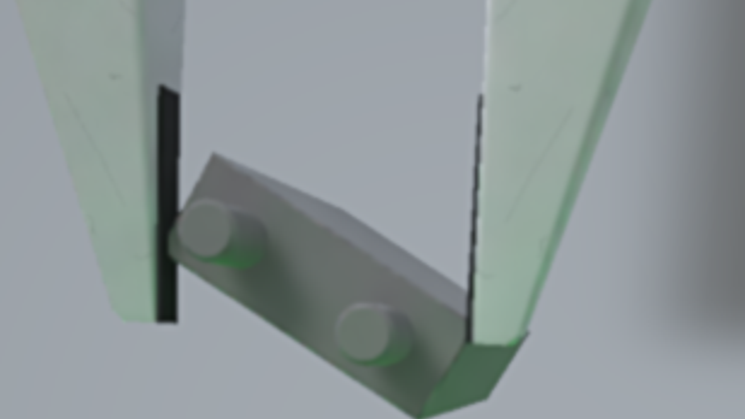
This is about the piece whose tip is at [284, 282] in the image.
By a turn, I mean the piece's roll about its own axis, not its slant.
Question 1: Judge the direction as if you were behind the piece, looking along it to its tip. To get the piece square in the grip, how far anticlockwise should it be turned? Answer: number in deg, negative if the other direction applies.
-29
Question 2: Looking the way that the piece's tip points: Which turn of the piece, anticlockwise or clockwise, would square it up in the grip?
clockwise
